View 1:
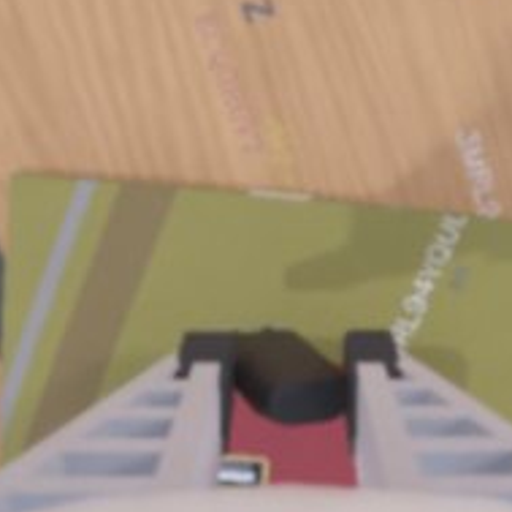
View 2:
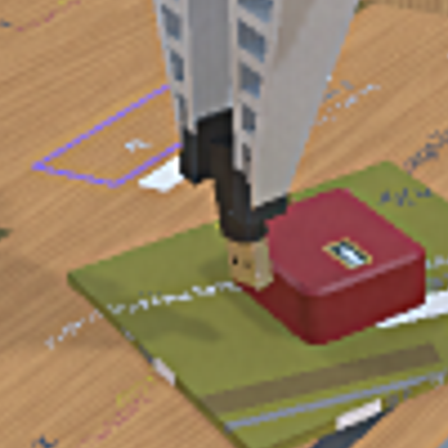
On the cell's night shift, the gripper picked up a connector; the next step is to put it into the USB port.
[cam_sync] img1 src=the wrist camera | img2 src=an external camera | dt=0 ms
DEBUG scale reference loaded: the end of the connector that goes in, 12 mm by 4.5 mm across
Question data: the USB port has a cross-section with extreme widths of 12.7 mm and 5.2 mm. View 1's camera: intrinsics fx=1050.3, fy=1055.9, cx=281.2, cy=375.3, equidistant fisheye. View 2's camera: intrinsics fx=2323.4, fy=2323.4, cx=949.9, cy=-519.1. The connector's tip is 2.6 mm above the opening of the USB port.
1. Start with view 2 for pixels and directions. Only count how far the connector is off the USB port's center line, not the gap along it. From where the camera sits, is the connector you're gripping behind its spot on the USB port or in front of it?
In front
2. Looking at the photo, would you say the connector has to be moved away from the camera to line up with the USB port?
Yes
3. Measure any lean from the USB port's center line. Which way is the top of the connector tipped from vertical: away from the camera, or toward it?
away
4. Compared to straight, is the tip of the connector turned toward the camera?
Yes
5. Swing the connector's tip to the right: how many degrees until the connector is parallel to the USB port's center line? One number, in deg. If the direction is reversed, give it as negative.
-6.1
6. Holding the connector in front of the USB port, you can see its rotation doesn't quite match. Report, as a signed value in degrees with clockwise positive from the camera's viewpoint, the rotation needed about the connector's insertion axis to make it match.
+7.1 degrees
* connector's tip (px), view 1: (242, 334)
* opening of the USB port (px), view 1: (227, 473)
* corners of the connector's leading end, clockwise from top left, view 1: (207, 324), (277, 318), (277, 344), (208, 351)
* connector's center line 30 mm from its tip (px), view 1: (294, 388)
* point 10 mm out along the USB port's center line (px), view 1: (232, 497)
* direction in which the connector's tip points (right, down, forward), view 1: [-0.28, -0.28, 0.92]
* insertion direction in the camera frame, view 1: [-0.13, -0.32, 0.94]
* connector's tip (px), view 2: (252, 280)
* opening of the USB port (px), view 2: (348, 254)
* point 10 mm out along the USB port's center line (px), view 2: (347, 218)
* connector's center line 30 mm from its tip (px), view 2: (233, 165)
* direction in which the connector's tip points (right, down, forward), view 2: [0.12, 0.99, 0.11]
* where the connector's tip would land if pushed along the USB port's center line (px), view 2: (253, 290)
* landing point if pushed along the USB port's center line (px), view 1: (241, 330)
